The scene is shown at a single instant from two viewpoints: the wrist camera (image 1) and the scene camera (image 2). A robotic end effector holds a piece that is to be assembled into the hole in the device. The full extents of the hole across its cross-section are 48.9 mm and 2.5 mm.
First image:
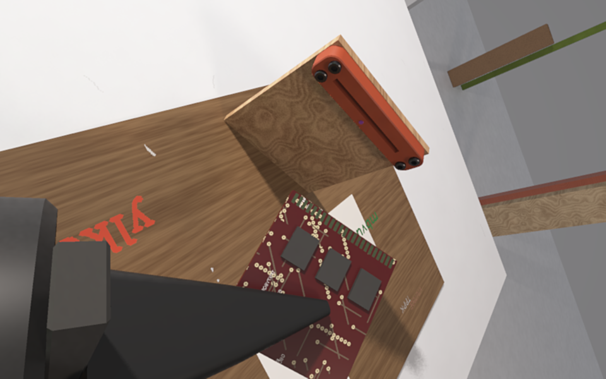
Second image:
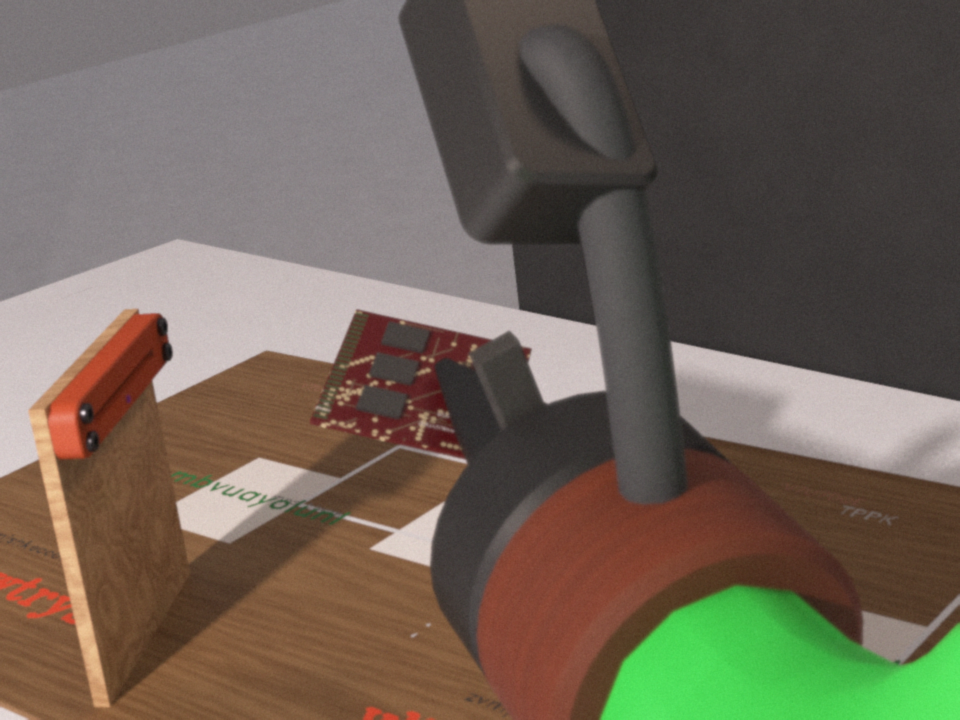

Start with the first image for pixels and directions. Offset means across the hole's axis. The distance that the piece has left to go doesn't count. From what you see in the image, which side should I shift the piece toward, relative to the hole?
The left
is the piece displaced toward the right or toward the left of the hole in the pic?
toward the right
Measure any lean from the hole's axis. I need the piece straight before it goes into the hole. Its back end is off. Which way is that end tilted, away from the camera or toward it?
Away from the camera.
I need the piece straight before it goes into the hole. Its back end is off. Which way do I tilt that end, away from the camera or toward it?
Toward the camera.
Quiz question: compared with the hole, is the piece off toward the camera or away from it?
Toward it
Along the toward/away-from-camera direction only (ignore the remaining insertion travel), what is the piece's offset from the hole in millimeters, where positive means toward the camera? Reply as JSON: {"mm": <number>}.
{"mm": 1}
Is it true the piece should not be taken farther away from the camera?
No
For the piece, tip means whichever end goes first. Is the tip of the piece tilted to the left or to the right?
The tip is tilted to the right.
